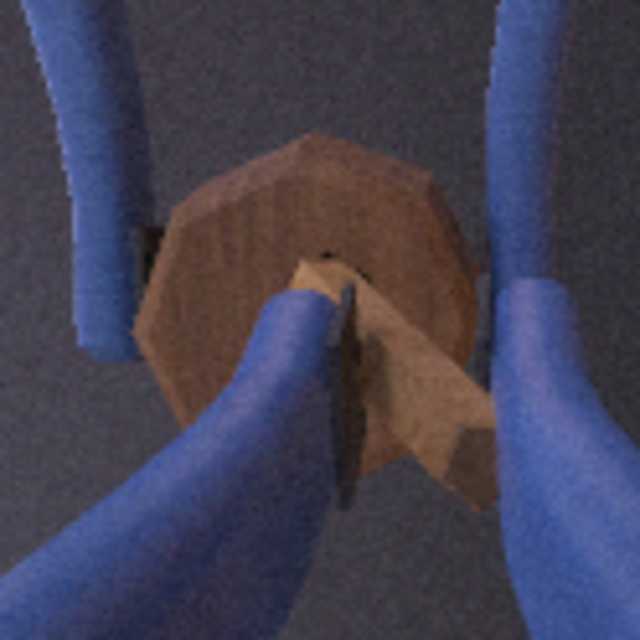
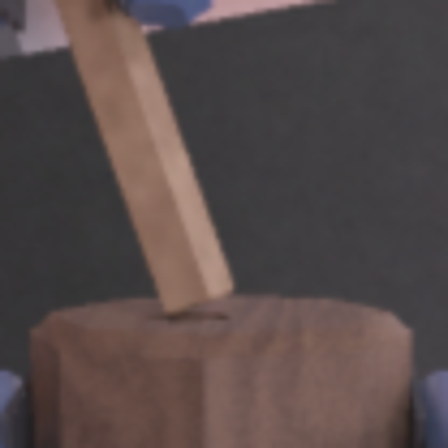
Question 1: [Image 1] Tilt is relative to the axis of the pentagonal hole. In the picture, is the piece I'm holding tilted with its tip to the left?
Yes

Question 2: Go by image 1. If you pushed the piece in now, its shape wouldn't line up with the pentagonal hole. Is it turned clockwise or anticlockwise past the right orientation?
It's turned anticlockwise past it.

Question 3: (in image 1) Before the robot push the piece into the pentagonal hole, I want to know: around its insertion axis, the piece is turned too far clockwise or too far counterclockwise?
Too far counterclockwise

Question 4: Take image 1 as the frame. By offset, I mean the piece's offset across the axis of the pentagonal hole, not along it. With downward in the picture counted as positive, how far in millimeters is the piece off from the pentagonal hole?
-1 mm

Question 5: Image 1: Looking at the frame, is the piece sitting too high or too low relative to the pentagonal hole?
Too high

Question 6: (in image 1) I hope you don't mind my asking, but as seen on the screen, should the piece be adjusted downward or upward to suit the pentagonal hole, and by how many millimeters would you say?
Downward, 1 mm

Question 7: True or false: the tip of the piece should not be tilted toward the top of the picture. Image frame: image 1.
True

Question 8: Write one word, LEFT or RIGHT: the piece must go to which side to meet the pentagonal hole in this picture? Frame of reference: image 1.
RIGHT

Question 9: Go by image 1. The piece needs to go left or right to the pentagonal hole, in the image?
Right

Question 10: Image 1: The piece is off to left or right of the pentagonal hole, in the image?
Left
